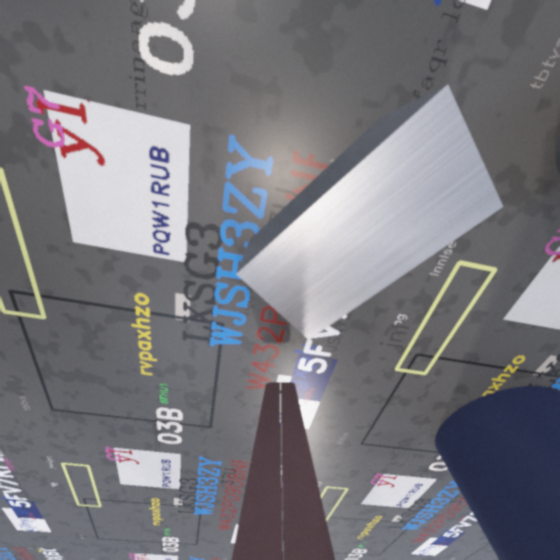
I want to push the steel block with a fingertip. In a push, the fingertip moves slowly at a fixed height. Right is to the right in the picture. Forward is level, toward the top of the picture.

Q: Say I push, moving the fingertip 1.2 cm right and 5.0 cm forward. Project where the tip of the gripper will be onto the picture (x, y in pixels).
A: (314, 284)

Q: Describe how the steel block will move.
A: It slides along with almost no turn.
